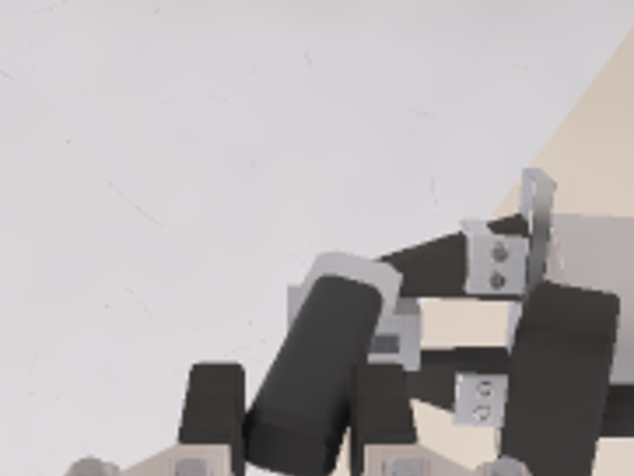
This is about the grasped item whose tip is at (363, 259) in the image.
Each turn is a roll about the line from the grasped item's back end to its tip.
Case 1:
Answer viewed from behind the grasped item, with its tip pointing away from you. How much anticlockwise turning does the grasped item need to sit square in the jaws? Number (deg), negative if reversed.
11.1
